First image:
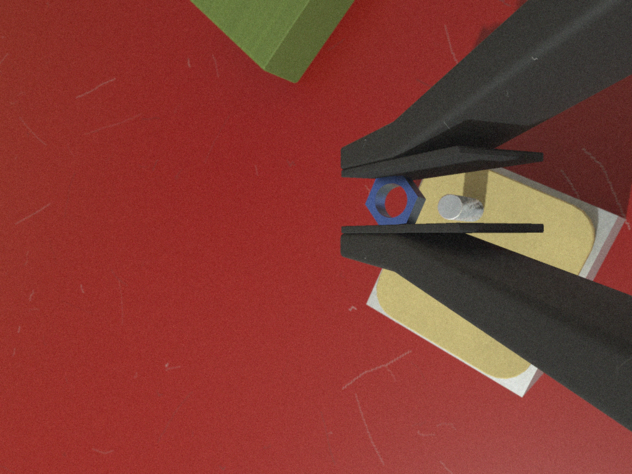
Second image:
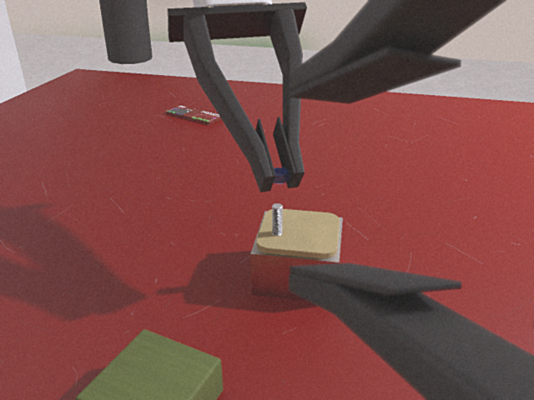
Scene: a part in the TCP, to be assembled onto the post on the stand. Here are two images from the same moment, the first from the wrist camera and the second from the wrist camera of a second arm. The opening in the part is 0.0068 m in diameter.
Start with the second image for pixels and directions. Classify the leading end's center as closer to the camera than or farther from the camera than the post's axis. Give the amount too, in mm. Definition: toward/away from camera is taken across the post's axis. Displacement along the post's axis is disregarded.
Closer, 4.0 mm
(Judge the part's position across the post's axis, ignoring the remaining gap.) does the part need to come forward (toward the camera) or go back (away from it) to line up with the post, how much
back, 4.0 mm
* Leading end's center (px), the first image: x=400, y=203
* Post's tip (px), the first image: x=449, y=206
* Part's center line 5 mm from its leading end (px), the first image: x=391, y=200
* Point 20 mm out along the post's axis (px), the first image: x=417, y=202
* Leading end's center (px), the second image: x=279, y=179
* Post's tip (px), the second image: x=277, y=205
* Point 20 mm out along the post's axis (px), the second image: x=277, y=174
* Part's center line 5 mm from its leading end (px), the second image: x=279, y=171
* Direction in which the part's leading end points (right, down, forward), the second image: [0.05, 0.87, 0.50]
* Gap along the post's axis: 18.8 mm
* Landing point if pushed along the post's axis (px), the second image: x=279, y=209
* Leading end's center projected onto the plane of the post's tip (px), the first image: x=431, y=207
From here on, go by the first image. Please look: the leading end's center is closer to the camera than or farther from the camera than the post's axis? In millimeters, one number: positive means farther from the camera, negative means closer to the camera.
4.2
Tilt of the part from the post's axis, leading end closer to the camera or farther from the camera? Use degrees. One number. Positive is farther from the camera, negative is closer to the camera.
1
